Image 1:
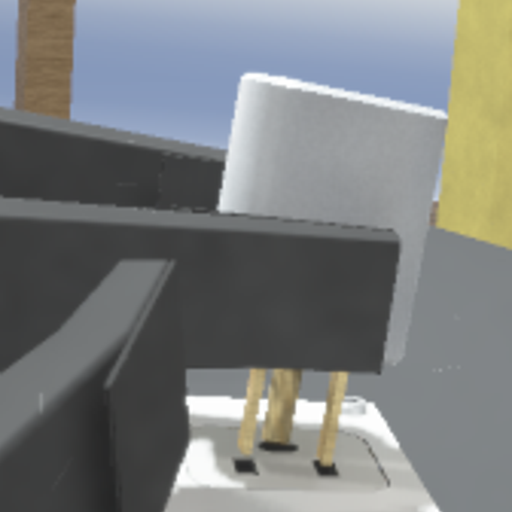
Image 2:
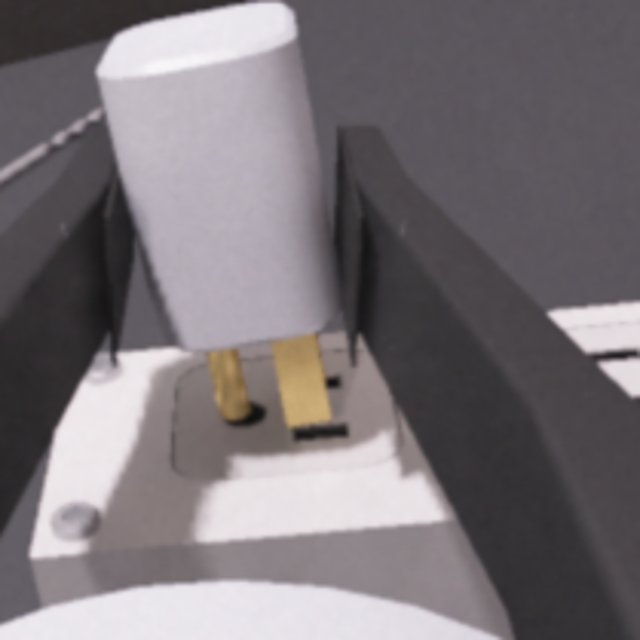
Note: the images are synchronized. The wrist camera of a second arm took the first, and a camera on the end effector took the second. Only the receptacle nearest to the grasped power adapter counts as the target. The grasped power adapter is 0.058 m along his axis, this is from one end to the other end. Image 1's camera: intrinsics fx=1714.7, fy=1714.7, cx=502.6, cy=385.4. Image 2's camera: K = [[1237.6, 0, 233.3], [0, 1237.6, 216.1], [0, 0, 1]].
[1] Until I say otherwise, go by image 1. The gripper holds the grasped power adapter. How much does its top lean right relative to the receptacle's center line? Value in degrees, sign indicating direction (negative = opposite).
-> 6
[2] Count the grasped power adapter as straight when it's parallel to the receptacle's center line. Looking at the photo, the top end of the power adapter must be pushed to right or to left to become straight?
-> left
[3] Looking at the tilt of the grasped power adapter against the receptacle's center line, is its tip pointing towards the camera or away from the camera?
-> Towards
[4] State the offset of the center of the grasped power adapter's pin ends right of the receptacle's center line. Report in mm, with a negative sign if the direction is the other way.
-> -0.5
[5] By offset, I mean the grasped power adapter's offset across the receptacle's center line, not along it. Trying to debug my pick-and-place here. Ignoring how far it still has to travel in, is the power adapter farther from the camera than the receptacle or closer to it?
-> Farther
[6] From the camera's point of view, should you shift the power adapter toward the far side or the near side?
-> The near side
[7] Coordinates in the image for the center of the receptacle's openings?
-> (282,457)
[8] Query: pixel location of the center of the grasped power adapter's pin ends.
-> (279,449)
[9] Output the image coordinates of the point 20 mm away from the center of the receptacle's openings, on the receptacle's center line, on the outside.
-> (291,336)
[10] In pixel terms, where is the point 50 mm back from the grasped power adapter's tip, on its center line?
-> (336,141)
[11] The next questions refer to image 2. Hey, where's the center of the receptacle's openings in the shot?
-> (283,410)
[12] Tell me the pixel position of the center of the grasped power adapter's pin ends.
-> (274,407)
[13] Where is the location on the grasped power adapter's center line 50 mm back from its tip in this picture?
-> (208,88)
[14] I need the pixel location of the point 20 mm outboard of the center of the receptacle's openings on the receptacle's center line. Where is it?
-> (270,295)
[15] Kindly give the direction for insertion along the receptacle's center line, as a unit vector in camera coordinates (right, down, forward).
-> [0.11, 0.89, 0.43]
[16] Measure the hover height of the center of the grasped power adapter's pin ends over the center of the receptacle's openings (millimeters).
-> 0.9 mm
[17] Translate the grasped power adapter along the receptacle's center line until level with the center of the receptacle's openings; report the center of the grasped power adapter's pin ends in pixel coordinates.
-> (274,412)
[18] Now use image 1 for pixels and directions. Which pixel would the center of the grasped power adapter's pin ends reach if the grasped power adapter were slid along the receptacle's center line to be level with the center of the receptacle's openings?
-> (279,455)
